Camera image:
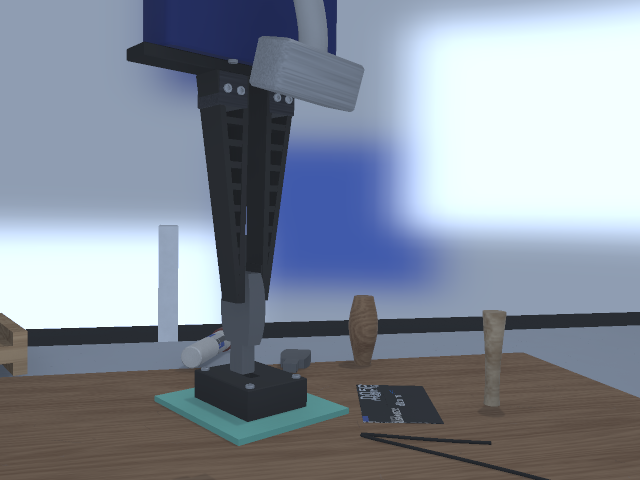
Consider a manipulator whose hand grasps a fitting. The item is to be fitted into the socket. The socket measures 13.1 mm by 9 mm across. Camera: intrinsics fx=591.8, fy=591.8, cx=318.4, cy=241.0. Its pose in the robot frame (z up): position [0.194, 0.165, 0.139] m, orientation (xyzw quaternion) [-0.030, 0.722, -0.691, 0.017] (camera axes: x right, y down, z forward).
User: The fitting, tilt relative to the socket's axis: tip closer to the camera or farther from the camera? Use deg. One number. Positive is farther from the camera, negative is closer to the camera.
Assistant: 0
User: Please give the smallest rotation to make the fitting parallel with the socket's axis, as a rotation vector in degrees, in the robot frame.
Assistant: [0, 0, 0]
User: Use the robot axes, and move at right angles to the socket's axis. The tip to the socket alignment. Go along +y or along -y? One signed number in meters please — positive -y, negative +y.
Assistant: 0.090
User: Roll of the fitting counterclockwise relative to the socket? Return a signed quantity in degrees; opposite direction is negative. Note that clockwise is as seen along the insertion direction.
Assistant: 1
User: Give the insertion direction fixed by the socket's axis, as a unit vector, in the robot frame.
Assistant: [0.00, 0.00, -1.00]
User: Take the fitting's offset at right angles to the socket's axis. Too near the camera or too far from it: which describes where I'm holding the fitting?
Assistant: Too near the camera.
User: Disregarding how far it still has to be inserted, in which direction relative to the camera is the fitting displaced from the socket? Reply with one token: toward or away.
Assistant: toward
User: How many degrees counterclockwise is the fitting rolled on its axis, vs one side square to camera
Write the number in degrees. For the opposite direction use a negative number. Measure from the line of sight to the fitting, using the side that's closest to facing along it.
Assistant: 36
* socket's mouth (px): [250, 375]
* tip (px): [242, 371]
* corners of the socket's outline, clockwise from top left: [239, 374], [250, 372], [260, 376], [250, 378]
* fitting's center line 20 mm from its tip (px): [242, 335]
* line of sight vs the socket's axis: 75°
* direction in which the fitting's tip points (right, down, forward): [-0.02, 1.00, 0.05]
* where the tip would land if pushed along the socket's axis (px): [241, 419]
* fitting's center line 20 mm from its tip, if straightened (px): [242, 335]
